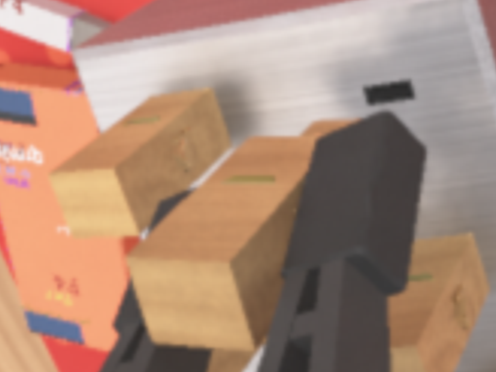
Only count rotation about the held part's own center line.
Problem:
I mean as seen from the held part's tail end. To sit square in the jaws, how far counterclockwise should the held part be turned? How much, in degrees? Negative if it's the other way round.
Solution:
+20.0
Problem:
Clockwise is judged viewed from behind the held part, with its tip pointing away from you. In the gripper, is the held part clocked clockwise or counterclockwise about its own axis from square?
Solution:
Clockwise
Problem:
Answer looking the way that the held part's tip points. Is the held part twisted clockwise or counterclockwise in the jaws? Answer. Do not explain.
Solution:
Clockwise
